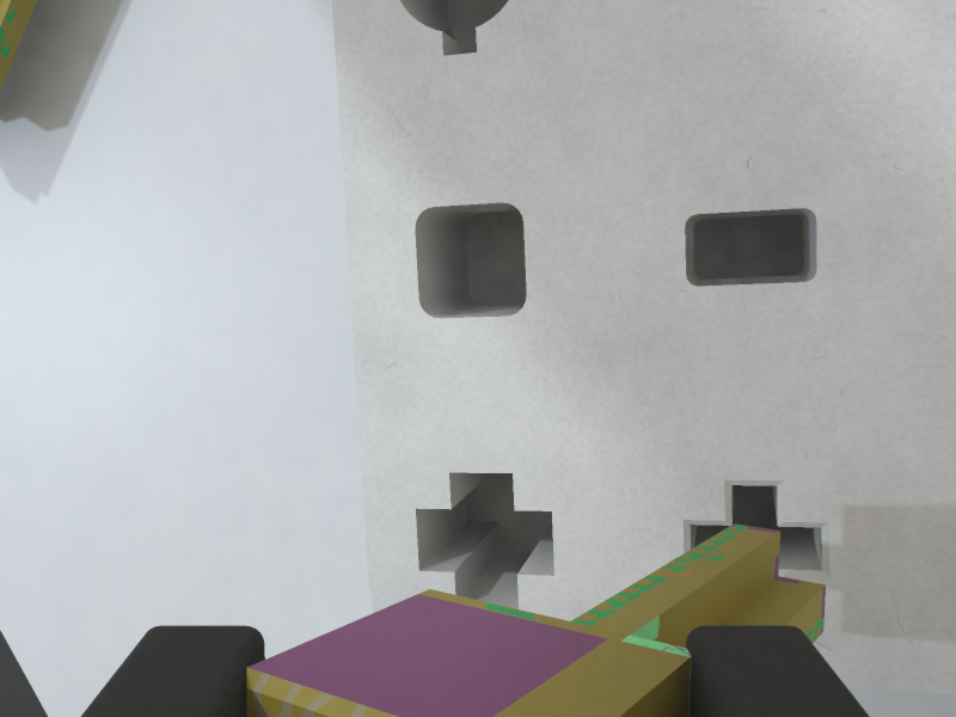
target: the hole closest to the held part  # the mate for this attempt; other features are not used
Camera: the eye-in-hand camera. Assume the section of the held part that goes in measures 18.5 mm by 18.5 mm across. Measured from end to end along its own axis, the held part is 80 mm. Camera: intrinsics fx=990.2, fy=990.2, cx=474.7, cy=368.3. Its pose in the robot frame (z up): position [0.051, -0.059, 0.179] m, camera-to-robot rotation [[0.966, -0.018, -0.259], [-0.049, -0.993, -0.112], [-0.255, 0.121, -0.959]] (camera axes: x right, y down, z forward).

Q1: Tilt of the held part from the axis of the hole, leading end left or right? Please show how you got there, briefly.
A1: Leading end at [753, 594]
30 mm back along its center line: [667, 665]
If it were straight, that would be at [758, 691]
The difference has a component of 90.1 px left
At about 9.6 px/mm, that's 90.1 / 9.6 = 9.4 mm
Its tail end leans asin(9.4 / 30) = 18° that way, so its leading end points right
Answer: right
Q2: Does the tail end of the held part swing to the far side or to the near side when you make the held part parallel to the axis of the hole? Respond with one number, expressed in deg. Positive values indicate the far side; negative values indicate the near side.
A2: 4
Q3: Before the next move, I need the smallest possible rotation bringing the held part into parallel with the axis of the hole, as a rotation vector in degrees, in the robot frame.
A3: [3, 18, 0]
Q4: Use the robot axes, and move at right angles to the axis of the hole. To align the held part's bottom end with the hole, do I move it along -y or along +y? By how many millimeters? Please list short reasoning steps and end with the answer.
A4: Move right ≈ 0.5 mm, along [1.00, 0.03, 0.00]
Move to the far side ≈ -2.0 mm, along [0.03, -1.00, 0.00]
y: 0.5 × 0.03 + -2.0 × -1.0 = 2.0 mm
Answer: +y, 2.0 mm
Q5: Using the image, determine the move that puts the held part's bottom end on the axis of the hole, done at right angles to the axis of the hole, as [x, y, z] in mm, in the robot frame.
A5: [0.4, 2.1, 0.0]
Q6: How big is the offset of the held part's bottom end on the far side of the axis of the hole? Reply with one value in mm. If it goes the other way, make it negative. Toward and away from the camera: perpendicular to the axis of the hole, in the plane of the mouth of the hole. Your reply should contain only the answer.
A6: 2.0
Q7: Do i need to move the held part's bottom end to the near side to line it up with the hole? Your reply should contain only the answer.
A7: yes
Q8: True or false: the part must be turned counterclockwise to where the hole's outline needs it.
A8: True
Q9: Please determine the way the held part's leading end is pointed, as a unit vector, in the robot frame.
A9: [0.31, -0.05, -0.95]
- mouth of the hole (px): [755, 549]
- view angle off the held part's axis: 24°
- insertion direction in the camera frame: [0.26, -0.12, 0.96]
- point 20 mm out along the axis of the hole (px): [757, 595]
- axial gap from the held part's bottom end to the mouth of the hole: 13.9 mm
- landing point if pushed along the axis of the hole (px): [752, 562]
